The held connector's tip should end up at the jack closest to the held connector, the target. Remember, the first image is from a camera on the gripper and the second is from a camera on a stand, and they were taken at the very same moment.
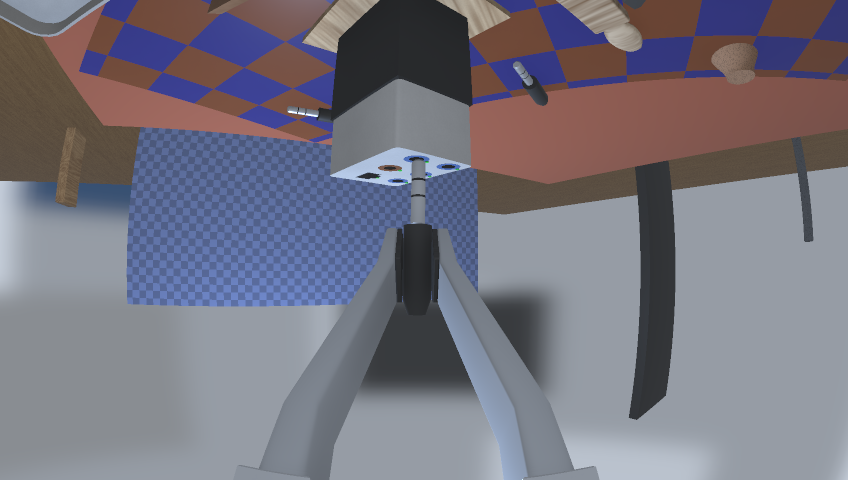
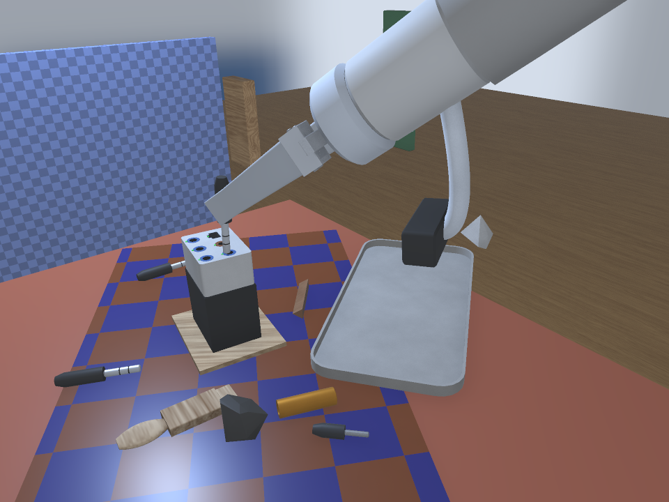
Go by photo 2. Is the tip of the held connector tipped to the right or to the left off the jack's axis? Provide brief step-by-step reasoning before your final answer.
Tip at [226, 252]
50 mm back along its center line: [222, 198]
If it were straight, that would be at [220, 198]
The difference has a component of 2.9 px to the right
At about 1.24 px/mm, that's 2.9 / 1.24 = 2.3 mm
Its back end leans asin(2.3 / 50) = 3° that way, so its tip points to the left
Final answer: Left
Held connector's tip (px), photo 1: [418, 160]
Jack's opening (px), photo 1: [416, 159]
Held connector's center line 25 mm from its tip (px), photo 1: [417, 214]
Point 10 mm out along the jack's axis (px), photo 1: [416, 180]
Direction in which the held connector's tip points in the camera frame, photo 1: [0.01, -0.99, 0.12]
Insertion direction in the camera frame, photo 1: [0.00, -1.00, 0.07]
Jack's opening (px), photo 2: [229, 252]
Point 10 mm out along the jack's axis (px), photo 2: [228, 242]
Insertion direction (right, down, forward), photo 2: [0.02, 0.89, 0.45]
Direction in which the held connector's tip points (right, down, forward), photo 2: [-0.03, 0.89, 0.46]
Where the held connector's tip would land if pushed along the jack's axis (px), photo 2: [226, 252]
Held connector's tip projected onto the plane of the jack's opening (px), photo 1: [418, 160]
